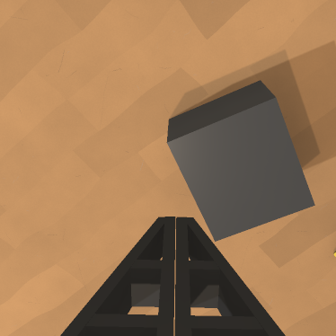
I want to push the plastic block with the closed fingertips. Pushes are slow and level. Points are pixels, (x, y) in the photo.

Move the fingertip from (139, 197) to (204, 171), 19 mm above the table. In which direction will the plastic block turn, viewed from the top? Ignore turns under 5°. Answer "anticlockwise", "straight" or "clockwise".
straight
